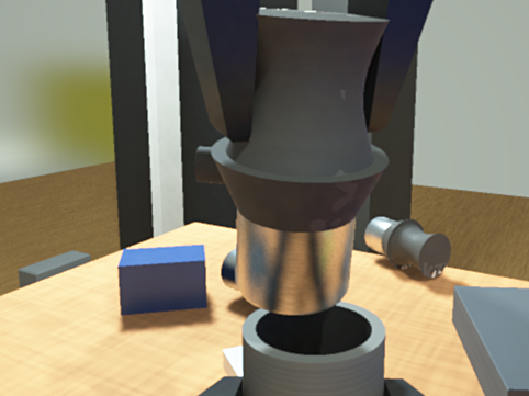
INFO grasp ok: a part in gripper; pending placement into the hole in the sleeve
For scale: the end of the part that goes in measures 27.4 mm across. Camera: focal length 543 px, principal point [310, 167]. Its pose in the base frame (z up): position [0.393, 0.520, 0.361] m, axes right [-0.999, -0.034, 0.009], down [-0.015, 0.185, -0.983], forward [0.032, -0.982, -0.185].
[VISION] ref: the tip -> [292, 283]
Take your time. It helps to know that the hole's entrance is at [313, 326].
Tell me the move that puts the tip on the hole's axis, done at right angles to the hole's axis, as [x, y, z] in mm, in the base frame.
[-5.2, -4.4, -0.1]

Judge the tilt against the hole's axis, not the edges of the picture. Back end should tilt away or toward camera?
away

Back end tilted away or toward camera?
toward

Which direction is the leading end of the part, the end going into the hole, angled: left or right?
left

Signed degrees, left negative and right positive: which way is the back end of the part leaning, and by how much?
+3°

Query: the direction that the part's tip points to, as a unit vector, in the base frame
[0.06, -0.14, -0.99]

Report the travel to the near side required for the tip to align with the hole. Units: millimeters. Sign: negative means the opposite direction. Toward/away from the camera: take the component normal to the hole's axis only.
-4.1

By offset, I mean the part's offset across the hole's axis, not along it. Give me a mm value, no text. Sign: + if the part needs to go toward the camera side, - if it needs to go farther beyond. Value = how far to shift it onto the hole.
-4.1

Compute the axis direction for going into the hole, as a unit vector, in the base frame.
[0.00, 0.03, -1.00]

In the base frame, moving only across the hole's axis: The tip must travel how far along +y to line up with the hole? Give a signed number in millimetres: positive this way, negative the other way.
-4.4

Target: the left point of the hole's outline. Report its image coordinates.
[255, 326]

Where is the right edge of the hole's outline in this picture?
[371, 326]

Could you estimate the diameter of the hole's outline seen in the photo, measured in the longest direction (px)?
117 px

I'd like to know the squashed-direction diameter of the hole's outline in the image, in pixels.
52 px

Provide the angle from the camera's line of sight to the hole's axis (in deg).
65°

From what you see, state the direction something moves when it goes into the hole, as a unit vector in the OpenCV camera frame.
[-0.01, 0.99, 0.16]

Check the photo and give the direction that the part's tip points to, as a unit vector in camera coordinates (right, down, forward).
[-0.06, 0.95, 0.32]

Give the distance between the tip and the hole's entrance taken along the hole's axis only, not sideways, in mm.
12.9 mm

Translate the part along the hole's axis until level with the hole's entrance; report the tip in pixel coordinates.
[292, 334]
